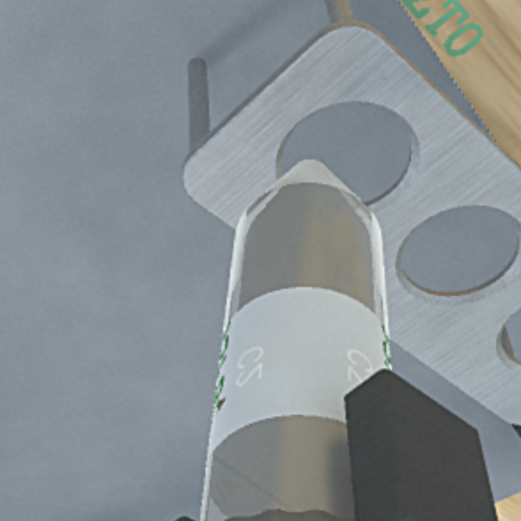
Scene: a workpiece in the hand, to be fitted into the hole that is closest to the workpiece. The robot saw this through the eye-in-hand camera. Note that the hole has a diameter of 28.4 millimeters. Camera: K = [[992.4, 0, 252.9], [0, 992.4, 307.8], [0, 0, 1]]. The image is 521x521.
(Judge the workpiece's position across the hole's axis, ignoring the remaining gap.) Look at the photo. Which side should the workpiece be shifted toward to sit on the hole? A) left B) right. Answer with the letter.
B
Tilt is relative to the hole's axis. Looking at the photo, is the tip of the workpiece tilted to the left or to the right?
To the right.
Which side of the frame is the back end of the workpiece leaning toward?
Left
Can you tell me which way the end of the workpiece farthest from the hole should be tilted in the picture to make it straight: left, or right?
Right
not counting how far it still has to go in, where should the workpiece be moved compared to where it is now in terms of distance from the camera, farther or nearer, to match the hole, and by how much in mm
farther, 10 mm
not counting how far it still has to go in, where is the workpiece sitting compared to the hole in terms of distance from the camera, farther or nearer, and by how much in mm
nearer, 10 mm
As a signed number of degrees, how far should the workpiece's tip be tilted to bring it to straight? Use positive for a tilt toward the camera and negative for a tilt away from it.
+5.3°
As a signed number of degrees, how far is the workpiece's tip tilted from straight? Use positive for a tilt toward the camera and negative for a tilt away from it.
-5.3°
